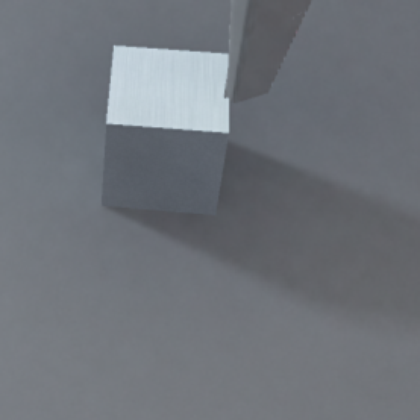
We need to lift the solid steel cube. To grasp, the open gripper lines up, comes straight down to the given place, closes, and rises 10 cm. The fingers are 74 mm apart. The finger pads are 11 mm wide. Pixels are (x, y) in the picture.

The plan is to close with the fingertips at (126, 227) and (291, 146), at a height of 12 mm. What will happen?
It slips out as the fingers close.
